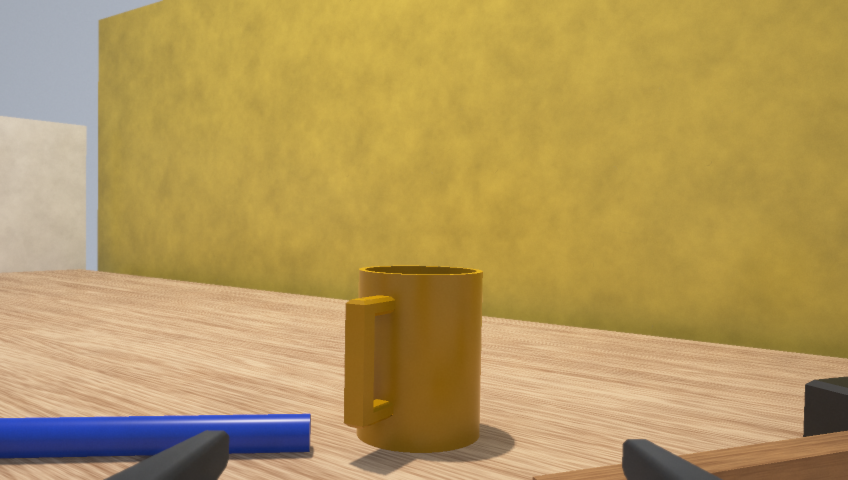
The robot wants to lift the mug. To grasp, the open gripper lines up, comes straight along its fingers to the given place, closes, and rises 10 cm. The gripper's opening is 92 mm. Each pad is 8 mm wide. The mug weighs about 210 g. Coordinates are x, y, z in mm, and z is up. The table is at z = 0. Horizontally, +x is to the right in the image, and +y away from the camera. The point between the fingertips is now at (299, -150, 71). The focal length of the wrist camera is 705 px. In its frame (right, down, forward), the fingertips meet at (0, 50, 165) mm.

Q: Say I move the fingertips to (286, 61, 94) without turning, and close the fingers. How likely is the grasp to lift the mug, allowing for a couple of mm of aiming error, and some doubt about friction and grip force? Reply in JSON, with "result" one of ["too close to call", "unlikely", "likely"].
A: {"result": "unlikely"}

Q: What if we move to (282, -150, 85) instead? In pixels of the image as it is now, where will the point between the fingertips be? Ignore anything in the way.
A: (356, 390)

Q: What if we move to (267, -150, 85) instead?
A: (291, 389)

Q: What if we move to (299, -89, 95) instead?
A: (426, 313)

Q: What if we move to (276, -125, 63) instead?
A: (341, 447)

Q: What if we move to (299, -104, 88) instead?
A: (426, 343)
